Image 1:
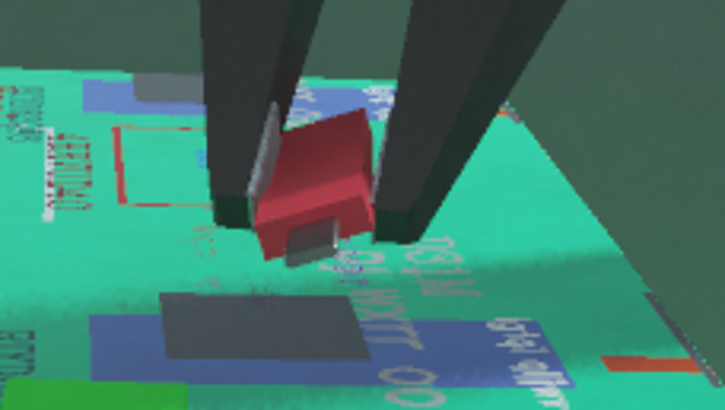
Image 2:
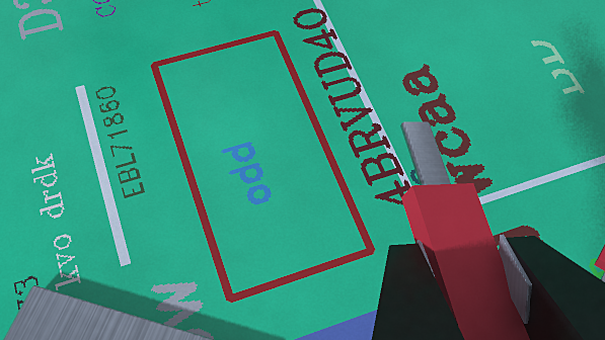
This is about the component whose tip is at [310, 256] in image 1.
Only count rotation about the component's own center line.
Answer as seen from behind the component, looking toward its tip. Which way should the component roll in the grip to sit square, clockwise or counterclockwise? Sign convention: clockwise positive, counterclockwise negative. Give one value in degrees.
-19.9

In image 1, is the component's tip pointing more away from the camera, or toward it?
toward

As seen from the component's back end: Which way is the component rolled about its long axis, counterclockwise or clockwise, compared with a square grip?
clockwise

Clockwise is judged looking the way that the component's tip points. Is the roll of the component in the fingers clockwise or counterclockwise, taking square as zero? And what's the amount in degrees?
19.9° clockwise

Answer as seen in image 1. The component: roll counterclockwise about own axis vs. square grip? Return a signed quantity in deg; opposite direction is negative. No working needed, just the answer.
19.9
